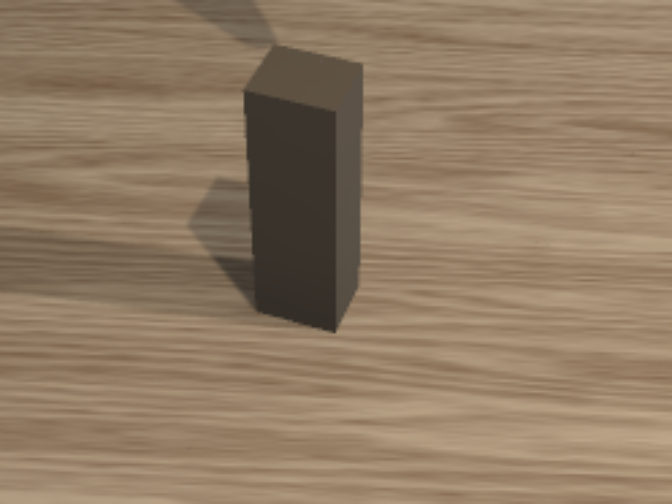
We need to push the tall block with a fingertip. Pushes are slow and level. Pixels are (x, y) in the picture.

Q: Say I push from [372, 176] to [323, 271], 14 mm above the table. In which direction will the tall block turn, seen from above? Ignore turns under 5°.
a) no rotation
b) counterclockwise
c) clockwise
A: c
